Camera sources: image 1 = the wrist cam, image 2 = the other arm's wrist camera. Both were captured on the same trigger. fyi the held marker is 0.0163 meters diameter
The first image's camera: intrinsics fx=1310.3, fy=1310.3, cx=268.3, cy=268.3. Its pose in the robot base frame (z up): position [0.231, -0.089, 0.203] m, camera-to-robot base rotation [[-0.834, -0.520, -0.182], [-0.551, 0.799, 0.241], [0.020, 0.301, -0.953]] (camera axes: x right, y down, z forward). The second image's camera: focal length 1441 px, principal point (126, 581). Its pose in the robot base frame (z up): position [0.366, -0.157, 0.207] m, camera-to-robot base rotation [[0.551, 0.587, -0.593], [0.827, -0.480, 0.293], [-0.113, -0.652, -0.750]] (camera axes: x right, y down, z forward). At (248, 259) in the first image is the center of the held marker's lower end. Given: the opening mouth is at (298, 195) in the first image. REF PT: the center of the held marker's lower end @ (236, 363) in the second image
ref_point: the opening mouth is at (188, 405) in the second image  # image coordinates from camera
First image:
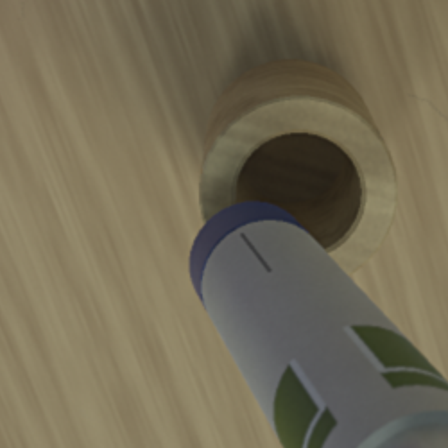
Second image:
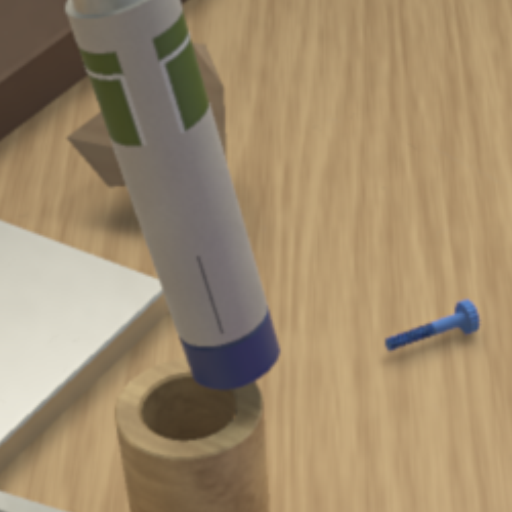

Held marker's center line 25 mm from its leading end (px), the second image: (199, 245)
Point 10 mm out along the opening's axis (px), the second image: (183, 362)
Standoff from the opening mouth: 5.2 mm
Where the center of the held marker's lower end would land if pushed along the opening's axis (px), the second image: (238, 386)
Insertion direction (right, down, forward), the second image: [0.11, 0.65, 0.75]
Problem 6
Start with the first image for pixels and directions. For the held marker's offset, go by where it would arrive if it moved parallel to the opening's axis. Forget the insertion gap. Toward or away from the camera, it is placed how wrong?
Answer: Too far away from the camera
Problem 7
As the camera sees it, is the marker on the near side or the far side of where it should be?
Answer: the far side
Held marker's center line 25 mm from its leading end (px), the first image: (294, 322)
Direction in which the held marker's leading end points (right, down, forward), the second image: [0.30, 0.69, 0.66]
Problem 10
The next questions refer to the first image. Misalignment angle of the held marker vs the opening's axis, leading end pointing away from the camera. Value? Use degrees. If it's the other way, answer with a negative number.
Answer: -1
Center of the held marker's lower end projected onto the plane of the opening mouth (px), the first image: (248, 248)
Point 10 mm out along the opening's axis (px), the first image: (301, 215)
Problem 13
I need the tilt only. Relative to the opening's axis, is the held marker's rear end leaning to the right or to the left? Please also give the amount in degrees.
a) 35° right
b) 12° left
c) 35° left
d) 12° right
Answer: d
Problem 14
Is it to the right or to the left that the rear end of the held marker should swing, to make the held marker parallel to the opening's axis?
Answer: Left
